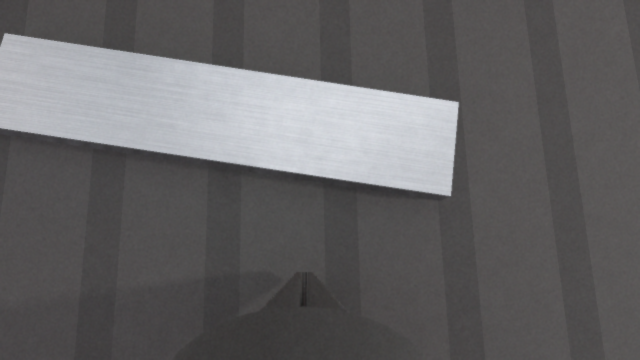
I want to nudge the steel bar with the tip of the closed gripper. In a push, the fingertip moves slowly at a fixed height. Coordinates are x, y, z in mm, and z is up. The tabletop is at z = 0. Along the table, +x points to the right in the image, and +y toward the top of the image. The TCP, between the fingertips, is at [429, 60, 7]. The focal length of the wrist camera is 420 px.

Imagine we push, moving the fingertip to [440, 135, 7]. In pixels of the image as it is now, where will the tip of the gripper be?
[331, 95]

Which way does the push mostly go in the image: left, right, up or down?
up

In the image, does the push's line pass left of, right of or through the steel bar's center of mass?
Right of it

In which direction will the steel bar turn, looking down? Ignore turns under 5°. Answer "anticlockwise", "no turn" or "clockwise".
anticlockwise
